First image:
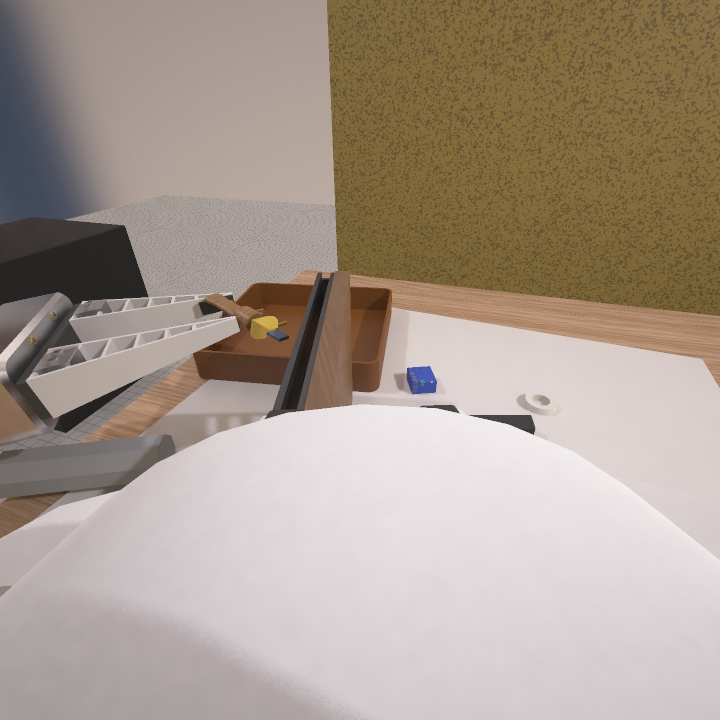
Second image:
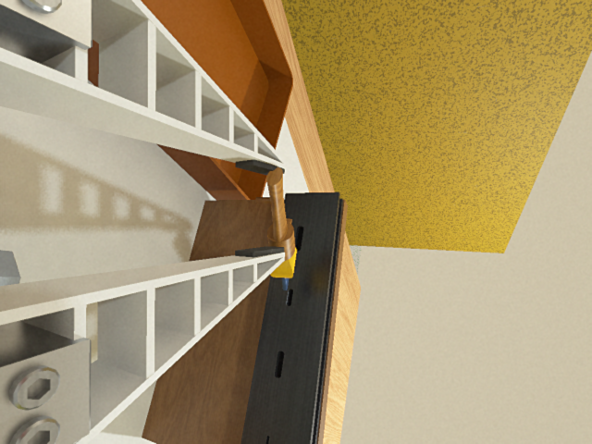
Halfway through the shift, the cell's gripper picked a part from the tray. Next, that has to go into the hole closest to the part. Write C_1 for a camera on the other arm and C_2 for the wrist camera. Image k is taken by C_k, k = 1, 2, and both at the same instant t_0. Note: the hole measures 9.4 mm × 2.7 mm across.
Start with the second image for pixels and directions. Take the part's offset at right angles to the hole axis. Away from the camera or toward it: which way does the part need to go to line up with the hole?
away
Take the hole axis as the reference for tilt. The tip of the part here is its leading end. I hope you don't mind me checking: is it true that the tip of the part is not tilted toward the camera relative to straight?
Yes
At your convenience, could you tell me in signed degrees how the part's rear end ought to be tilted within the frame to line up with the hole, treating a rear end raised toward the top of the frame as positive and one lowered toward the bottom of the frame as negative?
-35°
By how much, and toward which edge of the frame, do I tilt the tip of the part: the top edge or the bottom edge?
35° toward the top edge
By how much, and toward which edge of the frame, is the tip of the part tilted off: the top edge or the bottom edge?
35° toward the bottom edge
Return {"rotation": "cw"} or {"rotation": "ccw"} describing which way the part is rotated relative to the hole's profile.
{"rotation": "ccw"}
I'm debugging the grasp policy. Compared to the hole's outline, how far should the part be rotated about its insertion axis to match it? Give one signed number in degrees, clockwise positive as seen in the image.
10°
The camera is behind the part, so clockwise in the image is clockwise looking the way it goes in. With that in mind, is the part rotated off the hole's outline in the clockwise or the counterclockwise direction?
It's rotated off in the counterclockwise direction.
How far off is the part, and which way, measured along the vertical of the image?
5.9 mm toward the top
